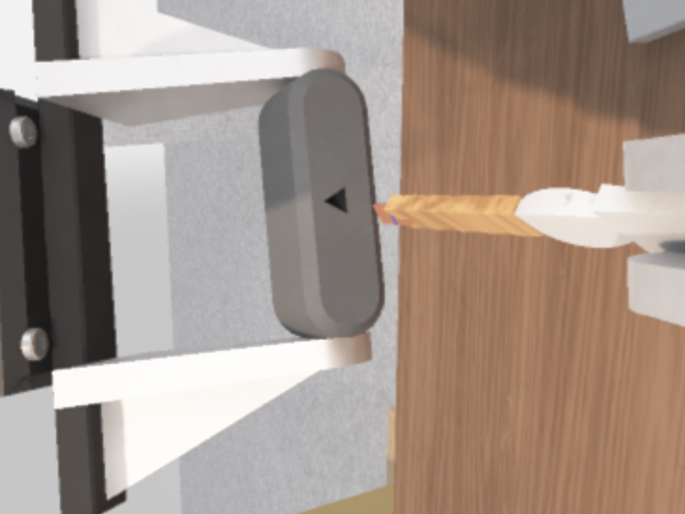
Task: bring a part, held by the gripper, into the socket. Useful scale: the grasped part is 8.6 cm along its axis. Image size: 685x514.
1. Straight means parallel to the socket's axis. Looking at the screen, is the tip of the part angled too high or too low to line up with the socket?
Too high
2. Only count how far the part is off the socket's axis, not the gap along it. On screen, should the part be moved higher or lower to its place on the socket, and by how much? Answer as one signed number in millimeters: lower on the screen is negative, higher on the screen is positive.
+3 mm
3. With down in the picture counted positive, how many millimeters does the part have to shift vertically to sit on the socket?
-3 mm
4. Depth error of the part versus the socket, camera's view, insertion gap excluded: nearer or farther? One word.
farther
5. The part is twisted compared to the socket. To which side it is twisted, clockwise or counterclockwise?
Clockwise
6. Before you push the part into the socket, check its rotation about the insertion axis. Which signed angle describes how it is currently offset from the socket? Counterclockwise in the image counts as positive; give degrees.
-32°
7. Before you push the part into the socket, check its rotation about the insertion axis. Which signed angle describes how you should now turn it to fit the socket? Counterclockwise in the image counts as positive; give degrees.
+32°
